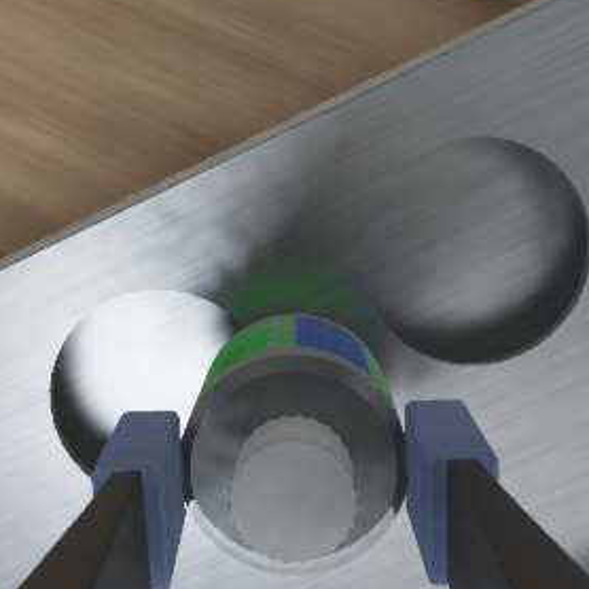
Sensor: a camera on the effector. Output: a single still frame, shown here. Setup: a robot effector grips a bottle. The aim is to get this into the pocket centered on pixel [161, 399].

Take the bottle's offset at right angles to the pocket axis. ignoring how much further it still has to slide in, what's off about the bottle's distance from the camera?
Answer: it's too close

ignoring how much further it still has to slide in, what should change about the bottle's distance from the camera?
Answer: make it farther

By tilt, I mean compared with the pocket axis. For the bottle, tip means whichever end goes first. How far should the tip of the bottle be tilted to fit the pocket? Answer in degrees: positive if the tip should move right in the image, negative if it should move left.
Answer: -2°

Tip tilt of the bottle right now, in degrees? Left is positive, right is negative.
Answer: -2°

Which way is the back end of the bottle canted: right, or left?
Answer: It's canted left.

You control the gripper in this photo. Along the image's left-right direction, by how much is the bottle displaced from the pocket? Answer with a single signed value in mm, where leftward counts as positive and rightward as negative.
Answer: -24.8 mm
